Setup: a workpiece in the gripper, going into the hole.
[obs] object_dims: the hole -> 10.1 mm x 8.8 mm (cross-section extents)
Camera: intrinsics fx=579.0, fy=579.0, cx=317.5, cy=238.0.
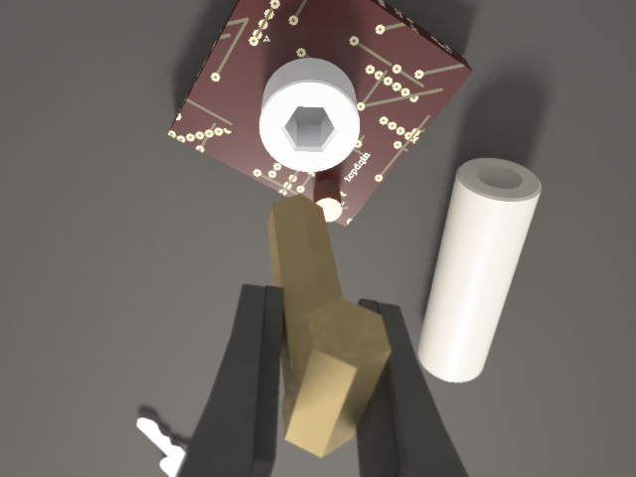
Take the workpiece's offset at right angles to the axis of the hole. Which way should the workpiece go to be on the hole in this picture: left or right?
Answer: right

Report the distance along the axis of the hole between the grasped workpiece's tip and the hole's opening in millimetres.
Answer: 29.9 mm

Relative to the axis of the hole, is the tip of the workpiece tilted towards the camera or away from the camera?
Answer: towards

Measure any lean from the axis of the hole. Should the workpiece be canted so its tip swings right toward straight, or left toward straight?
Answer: Right

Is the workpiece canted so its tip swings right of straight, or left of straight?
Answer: Left

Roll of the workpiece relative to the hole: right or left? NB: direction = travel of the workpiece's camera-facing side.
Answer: left

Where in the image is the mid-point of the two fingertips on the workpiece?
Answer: (317, 308)

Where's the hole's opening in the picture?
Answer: (309, 128)

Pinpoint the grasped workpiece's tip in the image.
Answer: (294, 214)

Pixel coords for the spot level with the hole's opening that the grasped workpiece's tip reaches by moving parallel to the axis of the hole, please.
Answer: (297, 129)

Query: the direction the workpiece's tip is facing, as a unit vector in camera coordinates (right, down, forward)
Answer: [-0.13, -0.65, 0.75]

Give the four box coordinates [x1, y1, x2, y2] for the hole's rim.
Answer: [285, 108, 333, 148]

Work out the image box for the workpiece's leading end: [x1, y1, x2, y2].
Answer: [271, 195, 318, 233]
